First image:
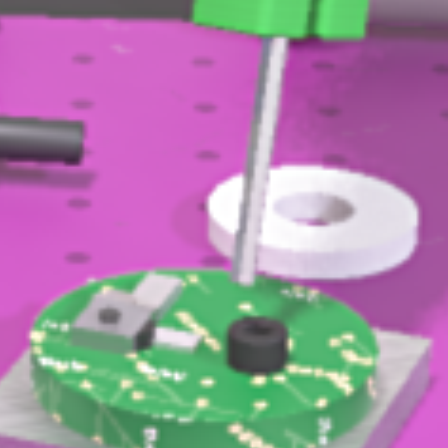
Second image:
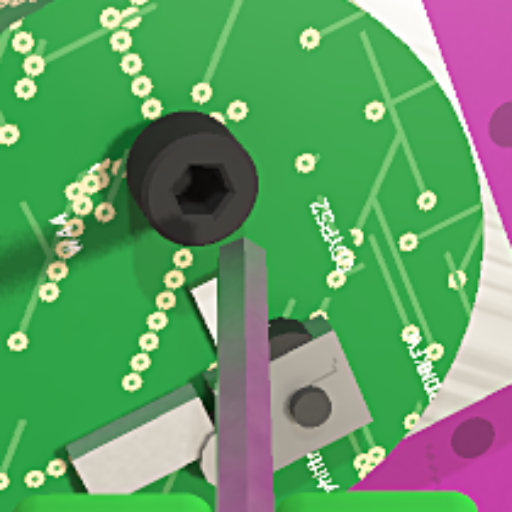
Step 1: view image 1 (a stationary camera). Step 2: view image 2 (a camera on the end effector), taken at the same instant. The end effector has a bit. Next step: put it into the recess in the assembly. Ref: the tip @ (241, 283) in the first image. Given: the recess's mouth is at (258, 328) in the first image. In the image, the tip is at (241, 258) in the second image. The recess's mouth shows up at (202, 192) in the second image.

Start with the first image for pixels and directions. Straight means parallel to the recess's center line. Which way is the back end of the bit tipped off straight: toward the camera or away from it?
The back end is tipped away from the camera.

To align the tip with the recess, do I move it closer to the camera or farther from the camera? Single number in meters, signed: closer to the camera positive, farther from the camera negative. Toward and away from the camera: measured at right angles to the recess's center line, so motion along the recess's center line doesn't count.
0.0008

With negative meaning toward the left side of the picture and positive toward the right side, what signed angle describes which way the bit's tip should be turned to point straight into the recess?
+4°

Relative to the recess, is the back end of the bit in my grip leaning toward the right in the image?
Yes

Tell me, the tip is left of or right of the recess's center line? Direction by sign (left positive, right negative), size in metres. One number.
0.0027

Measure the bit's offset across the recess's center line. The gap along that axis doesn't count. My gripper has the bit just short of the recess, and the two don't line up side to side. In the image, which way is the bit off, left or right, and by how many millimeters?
Left, 2.7 mm
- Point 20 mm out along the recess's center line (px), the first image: (266, 197)
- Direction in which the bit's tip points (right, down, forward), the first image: [-0.12, 0.97, 0.22]
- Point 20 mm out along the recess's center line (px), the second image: (285, 305)
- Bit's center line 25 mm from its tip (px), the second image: (243, 472)
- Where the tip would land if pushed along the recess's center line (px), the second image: (216, 224)
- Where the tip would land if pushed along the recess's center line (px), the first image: (239, 324)

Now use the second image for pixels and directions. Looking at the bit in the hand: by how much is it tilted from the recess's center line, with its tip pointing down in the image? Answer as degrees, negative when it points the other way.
-7
